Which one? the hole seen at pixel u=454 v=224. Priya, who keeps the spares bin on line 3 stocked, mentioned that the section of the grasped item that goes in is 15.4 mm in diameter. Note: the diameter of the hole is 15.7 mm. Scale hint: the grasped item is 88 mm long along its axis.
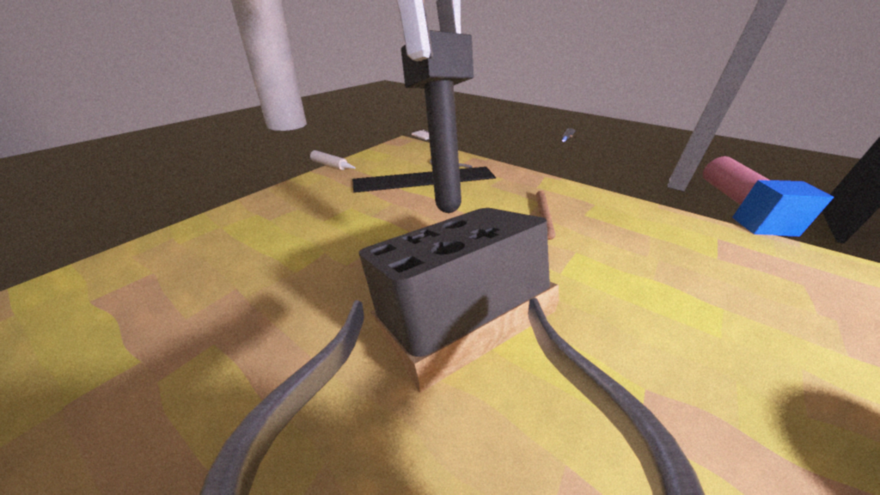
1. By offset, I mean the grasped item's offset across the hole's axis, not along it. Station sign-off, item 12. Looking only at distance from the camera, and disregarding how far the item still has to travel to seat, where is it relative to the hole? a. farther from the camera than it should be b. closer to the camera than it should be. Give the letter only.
b
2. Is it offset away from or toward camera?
Toward
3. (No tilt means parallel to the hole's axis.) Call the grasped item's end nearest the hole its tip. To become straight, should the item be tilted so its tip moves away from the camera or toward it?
It should be tilted so its tip moves away from the camera.
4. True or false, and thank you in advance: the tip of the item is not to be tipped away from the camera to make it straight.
False
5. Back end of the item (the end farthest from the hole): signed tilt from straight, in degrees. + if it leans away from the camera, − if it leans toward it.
3°
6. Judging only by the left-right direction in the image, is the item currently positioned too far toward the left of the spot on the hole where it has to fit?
Yes
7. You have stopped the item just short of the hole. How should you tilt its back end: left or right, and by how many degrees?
Left, 5°
